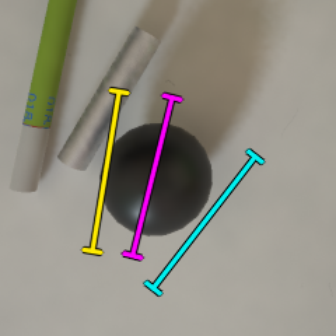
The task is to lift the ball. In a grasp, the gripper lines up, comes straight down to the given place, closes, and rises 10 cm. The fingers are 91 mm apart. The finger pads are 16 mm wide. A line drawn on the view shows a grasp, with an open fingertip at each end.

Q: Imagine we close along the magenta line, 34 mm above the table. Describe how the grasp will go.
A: It's held firmly, and lifts cleanly.
